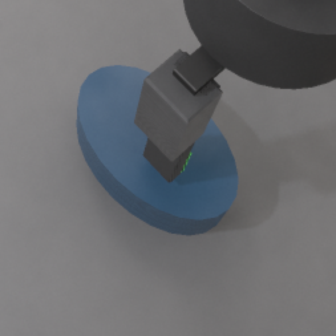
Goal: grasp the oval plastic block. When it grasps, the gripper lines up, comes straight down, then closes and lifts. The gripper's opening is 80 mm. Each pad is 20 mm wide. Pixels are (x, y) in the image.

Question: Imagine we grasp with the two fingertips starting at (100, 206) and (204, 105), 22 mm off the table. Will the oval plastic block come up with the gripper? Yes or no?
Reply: Yes
